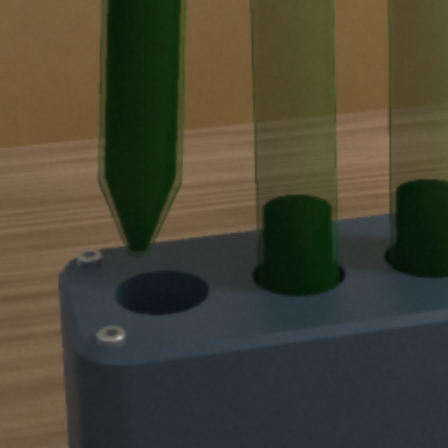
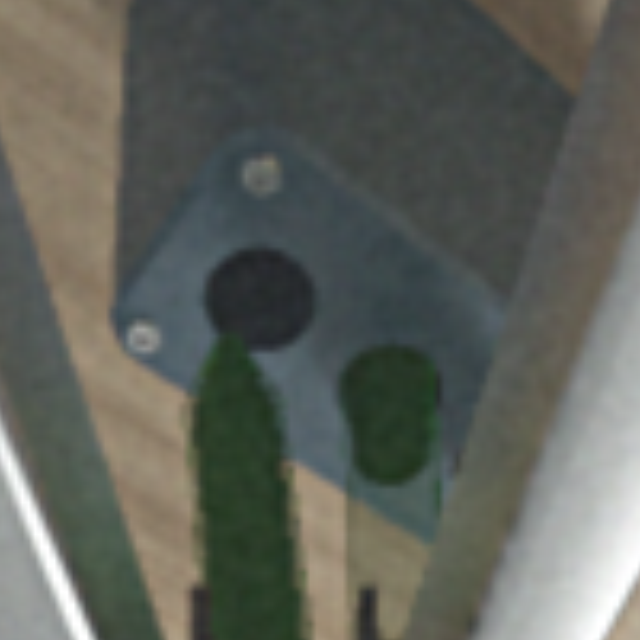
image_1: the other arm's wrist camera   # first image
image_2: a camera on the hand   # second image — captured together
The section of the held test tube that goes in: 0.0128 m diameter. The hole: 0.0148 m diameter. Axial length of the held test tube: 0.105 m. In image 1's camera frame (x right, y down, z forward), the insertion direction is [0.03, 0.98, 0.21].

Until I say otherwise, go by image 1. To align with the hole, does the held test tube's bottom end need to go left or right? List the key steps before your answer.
Leading end at (138, 253), hole at (161, 292)
Gap along the axis ≈ 8.0 mm
Pushed straight in, it lands at (140, 301)
Its miss has a component of 21.7 px left
Scale that way ≈ 6.46 px/mm
Offset = 21.7 / 6.46 = 3.4 mm
So: Right

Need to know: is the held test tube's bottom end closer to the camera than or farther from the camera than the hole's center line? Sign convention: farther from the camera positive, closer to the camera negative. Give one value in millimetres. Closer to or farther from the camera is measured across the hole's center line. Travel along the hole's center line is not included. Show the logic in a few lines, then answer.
Image 1: leading end at (138, 253), hole at (161, 292)
Image 2: leading end at (226, 343), hole at (259, 301)
Let g be the gap along the axis, d the offset away from image 1's camera, and s the offset to the right in image 1
s ≈ -3.4 mm
In image 1 it looks 5.9 mm out along the axis: 0.89 g + 0.45 d = 5.9
In image 2 it looks 4.6 mm out along the axis: 0.62 g - 0.57 d + 0.54 s = 4.6
Solving: g = 8.0 mm, d = -2.6 mm
So: -2.6

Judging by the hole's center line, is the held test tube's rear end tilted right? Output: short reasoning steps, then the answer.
Leading end at (138, 253)
30 mm back along its center line: (142, 62)
If it were straight, that would be at (129, 66)
The difference has a component of 13.7 px right
At about 6.71 px/mm, that's 13.7 / 6.71 = 2.0 mm
Its rear end leans asin(2.0 / 30) = 4° that way, so its leading end points left
So: Yes

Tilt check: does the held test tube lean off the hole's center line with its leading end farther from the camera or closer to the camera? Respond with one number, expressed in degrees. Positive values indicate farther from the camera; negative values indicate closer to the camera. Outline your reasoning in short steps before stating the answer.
Leading end at (138, 253)
30 mm back along its center line: (142, 62)
If it were straight, that would be at (129, 66)
The difference has a component of 3.9 px farther from the camera
At about 2.09 px/mm, that's 3.9 / 2.09 = 1.9 mm
Its rear end leans asin(1.9 / 30) = 4° that way, so its leading end points closer to the camera
So: -4
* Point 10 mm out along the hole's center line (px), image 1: (159, 232)
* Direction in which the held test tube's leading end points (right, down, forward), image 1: [-0.03, 0.99, 0.14]
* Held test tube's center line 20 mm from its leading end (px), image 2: (239, 465)
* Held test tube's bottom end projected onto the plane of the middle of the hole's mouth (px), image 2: (226, 297)
